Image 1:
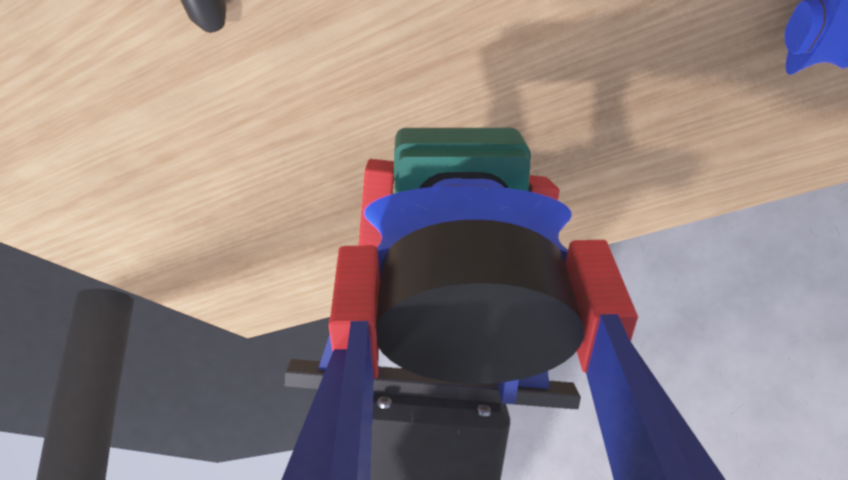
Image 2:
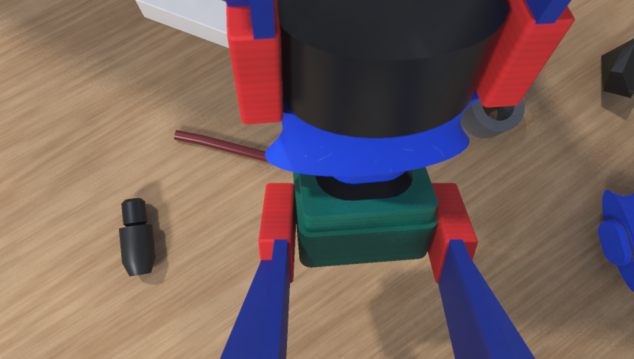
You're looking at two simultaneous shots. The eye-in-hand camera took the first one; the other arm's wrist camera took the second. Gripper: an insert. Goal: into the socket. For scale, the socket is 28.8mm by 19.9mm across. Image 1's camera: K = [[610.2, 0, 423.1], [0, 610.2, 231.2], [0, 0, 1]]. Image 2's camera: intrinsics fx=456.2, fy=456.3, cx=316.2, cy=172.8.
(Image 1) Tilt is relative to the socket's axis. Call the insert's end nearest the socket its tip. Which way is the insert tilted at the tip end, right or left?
Right
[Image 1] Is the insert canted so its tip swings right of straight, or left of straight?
Right
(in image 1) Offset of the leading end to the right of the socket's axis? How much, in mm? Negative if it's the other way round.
1.1
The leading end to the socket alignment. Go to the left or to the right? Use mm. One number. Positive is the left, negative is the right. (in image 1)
1.1
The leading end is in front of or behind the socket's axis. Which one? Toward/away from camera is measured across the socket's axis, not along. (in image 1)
in front
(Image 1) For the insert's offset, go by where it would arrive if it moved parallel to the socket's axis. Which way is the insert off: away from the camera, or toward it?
toward
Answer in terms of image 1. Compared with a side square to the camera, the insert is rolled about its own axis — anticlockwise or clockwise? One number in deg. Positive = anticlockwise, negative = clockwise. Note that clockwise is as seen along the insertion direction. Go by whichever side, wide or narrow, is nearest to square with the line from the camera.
-7
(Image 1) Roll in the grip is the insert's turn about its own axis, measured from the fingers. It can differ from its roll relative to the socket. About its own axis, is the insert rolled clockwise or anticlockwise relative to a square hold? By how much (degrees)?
clockwise, 1°
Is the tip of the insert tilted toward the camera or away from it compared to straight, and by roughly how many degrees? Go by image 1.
Toward the camera, 9°
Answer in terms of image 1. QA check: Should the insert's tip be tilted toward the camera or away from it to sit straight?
The tip should be tilted 9° away from the camera.
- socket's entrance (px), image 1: (463, 203)
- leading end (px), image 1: (466, 202)
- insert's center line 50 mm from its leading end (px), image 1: (478, 325)
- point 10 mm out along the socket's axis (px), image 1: (466, 217)
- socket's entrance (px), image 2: (364, 173)
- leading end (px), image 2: (366, 159)
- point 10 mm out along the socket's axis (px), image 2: (367, 149)
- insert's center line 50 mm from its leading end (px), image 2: (389, 18)
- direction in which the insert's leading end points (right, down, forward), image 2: [0.00, 0.54, 0.84]
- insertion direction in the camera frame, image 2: [-0.02, 0.67, 0.74]
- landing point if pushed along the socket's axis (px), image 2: (365, 168)
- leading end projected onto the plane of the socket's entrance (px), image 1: (465, 197)
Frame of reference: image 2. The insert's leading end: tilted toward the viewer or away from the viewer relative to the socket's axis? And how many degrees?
away, 10°
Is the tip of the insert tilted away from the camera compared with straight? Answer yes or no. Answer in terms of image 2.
yes
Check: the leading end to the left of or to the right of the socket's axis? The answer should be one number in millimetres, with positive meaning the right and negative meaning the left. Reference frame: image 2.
0.1
